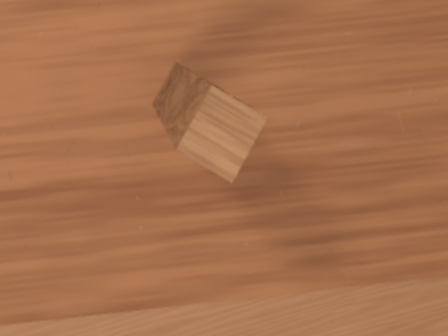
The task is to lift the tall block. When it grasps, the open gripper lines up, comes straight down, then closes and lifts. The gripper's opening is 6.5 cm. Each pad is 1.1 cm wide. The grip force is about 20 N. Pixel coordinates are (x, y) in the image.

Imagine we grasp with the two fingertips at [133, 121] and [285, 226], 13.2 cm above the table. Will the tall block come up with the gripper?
No
